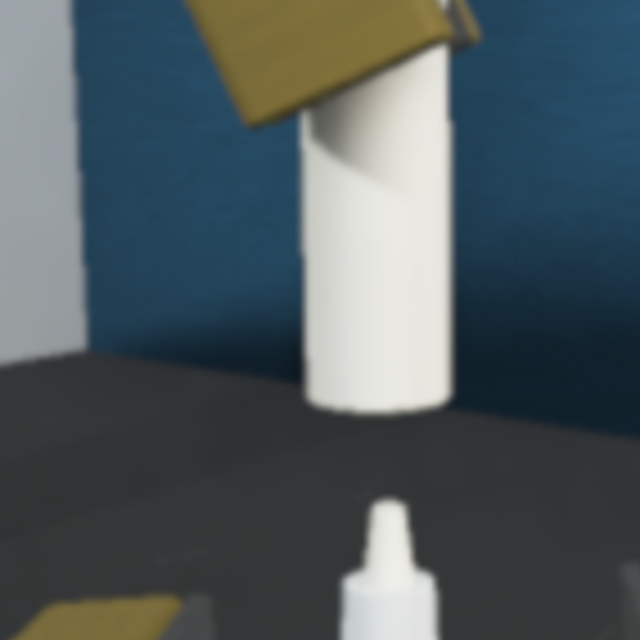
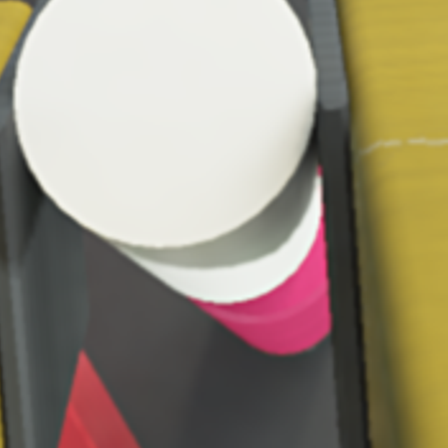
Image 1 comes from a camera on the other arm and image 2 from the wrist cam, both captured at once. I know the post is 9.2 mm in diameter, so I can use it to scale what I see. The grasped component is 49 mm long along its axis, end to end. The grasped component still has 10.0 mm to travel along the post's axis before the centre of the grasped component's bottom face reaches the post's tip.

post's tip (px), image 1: (388, 507)
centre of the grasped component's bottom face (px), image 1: (378, 398)
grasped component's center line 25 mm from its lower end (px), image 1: (375, 121)
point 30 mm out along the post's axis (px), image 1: (385, 179)
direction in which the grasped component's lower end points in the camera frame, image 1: [0.00, 0.98, 0.21]
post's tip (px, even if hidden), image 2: (245, 202)
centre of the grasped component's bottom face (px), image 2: (224, 203)
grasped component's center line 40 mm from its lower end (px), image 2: (181, 122)
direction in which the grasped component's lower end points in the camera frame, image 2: [0.01, 0.31, 0.95]
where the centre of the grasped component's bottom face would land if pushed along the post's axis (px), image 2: (231, 216)
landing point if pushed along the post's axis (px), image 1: (379, 503)
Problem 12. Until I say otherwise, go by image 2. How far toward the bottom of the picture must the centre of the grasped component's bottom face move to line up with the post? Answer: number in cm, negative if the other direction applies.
-0.10
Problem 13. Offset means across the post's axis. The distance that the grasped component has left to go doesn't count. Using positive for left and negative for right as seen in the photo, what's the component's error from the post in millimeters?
+1.0 mm
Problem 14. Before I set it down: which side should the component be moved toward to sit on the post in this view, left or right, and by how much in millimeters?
Right, 1.0 millimeters
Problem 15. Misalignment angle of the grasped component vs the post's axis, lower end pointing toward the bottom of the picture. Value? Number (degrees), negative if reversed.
0
